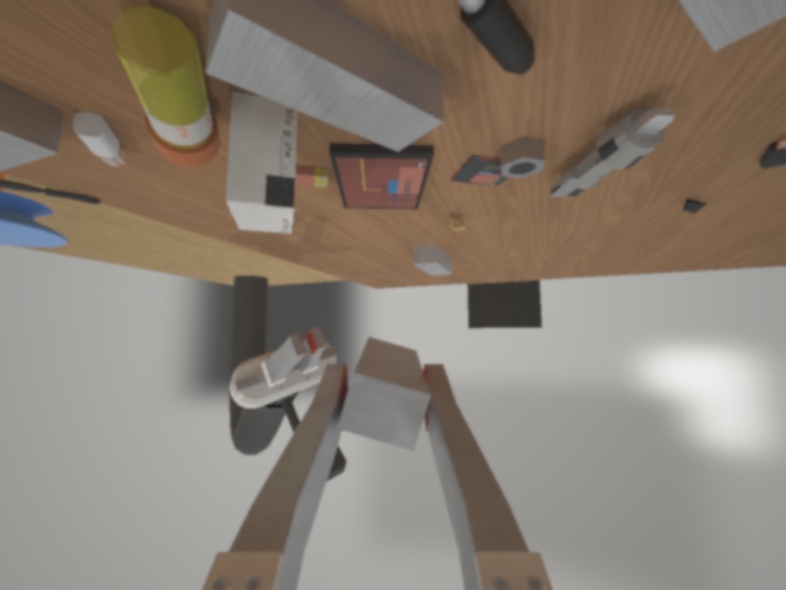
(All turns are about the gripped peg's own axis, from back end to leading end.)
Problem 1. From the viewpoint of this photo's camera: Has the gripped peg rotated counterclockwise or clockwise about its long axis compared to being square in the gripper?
clockwise

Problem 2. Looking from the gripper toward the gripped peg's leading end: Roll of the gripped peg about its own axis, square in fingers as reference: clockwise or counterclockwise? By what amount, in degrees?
clockwise, 16.4 degrees

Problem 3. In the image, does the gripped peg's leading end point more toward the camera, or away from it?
away
